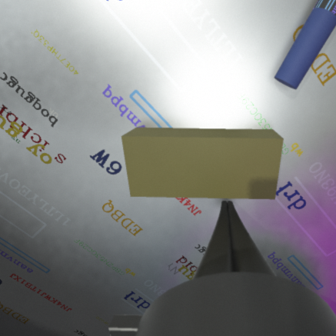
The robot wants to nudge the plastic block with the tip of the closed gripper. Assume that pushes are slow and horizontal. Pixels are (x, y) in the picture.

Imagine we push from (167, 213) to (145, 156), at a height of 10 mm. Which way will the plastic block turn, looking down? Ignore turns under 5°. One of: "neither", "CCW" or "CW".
CW
